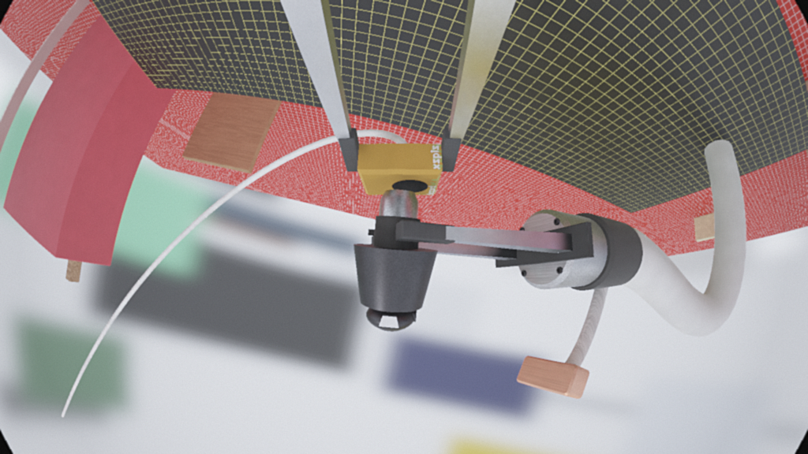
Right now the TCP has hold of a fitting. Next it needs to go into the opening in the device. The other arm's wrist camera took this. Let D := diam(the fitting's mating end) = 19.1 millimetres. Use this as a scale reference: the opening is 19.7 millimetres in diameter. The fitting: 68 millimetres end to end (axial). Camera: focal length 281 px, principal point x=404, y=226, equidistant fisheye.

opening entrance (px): x=410, y=186
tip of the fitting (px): x=400, y=192
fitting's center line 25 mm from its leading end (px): x=396, y=242
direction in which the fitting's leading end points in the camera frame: [0.08, -1.00, 0.02]
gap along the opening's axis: 7.4 mm
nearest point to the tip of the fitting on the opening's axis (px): x=410, y=199
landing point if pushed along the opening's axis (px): x=400, y=178
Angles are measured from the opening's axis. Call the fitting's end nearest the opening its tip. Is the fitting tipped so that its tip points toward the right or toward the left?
Its tip points toward the right.
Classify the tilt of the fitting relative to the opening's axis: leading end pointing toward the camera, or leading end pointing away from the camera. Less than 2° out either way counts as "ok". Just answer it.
toward
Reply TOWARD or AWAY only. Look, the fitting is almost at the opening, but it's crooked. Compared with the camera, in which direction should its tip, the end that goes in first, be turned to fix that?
AWAY
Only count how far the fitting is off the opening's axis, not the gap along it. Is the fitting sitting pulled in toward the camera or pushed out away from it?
Pulled in toward the camera, 11.4 mm.
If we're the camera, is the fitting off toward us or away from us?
toward us
